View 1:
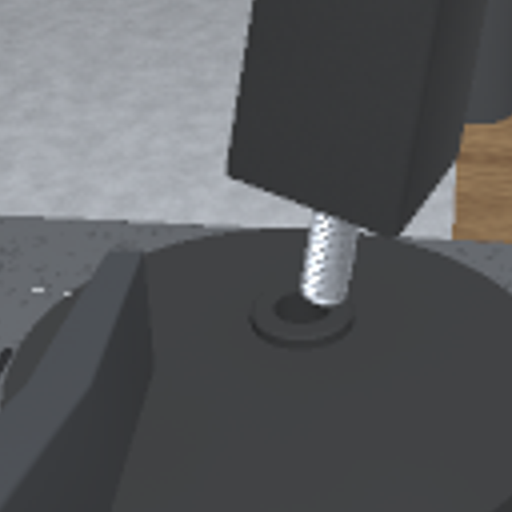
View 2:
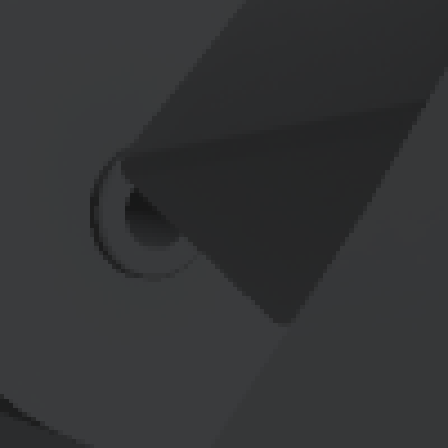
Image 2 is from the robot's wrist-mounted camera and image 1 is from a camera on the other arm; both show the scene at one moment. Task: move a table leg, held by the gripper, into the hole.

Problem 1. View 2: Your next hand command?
Tilt the table leg's back end 8 deg down in the image and 7 deg farther from the camera, pivoting on its leading end. Move the table leg 3 mm down in the image and 2 mm farther from the camera. Then push it straight in.
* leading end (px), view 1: (323, 291)
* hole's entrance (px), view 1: (302, 307)
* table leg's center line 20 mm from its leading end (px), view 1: (346, 160)
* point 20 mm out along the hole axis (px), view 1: (298, 170)
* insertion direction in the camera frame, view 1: [-0.01, 0.82, 0.57]
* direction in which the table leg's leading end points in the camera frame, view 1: [-0.16, 0.74, 0.65]
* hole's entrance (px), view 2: (157, 212)
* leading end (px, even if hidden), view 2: (167, 179)
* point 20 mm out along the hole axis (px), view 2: (278, 231)
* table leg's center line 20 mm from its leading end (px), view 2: (271, 160)
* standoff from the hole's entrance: 4 mm
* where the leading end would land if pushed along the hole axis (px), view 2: (143, 175)
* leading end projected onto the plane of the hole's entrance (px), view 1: (323, 319)

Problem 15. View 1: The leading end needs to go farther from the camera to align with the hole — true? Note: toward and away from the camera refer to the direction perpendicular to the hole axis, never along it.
yes

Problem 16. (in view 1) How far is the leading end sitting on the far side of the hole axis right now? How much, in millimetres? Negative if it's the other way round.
-3

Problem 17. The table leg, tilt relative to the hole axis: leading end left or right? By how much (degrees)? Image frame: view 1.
8 deg left

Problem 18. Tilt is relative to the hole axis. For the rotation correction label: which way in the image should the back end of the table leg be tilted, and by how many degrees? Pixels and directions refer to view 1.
Left, 8°
